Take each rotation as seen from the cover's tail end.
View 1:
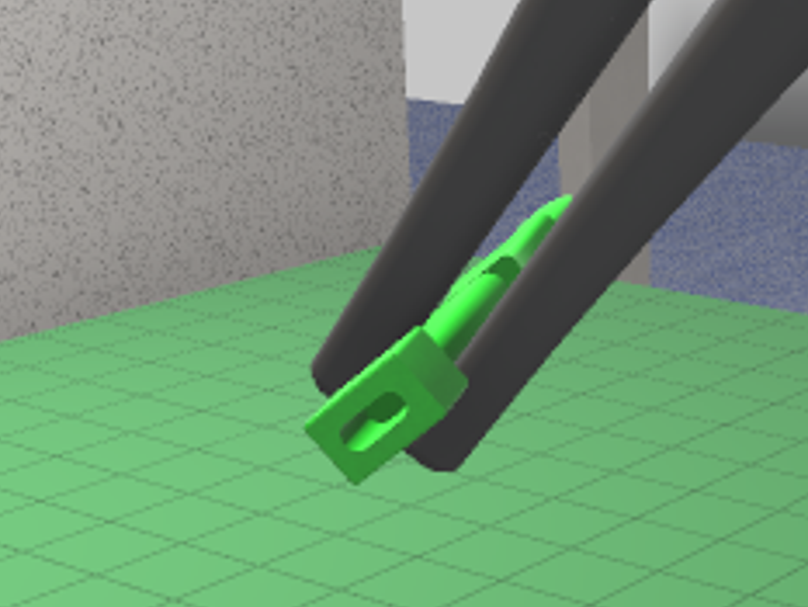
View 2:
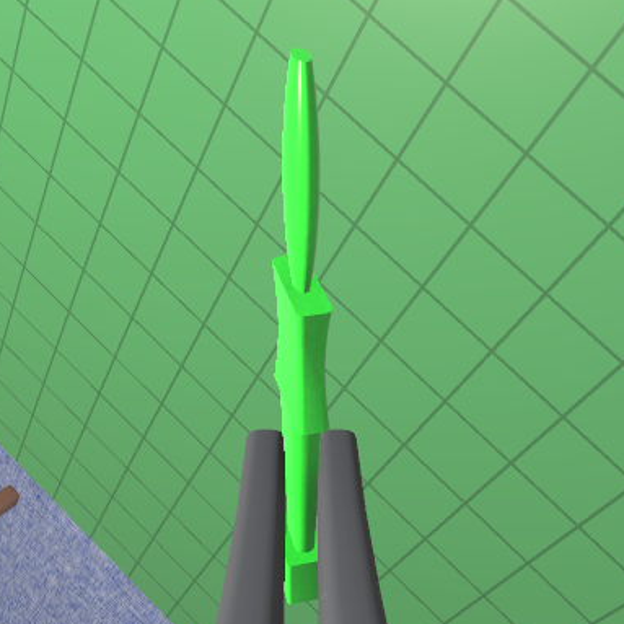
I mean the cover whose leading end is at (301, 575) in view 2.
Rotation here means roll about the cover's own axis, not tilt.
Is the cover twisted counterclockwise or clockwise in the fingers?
counterclockwise

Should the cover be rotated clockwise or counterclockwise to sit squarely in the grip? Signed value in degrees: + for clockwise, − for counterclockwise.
14.3
